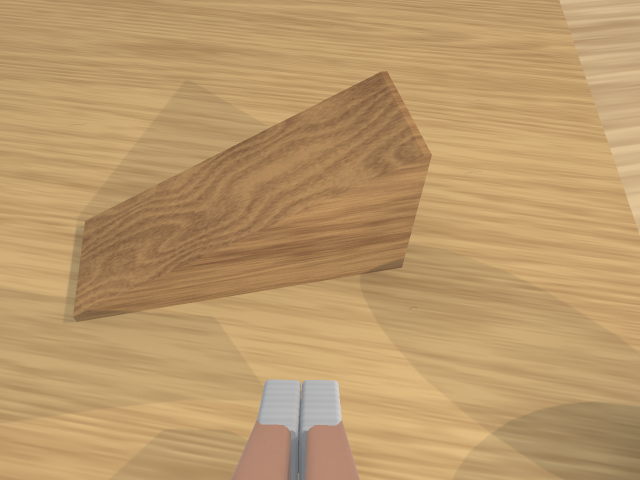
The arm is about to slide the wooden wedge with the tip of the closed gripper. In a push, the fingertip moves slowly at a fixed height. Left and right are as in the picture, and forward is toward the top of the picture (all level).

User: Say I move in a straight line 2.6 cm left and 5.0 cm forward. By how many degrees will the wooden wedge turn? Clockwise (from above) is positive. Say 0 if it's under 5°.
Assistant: 19
